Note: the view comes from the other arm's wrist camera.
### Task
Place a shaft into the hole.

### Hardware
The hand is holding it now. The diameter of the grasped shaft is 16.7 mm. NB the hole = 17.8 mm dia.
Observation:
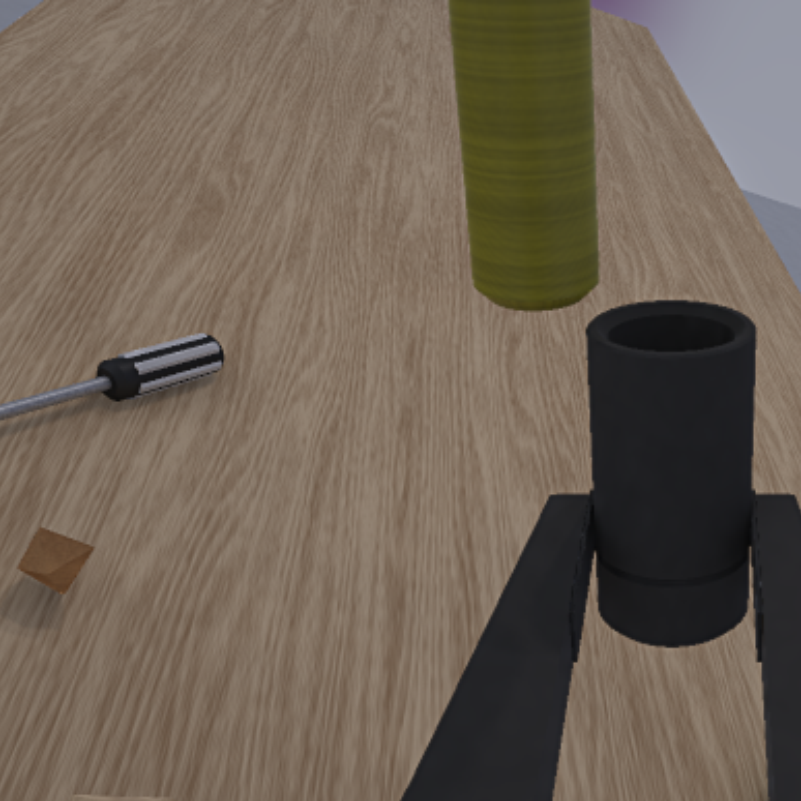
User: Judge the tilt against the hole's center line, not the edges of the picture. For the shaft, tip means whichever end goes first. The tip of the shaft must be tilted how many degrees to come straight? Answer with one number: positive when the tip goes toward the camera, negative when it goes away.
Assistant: +2°
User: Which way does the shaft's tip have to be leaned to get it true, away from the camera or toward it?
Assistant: Toward
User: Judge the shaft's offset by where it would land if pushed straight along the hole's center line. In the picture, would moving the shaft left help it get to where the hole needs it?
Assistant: No
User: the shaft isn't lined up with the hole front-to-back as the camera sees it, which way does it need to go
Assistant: back, away from the camera
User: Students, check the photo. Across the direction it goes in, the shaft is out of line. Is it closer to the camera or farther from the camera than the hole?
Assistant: Closer
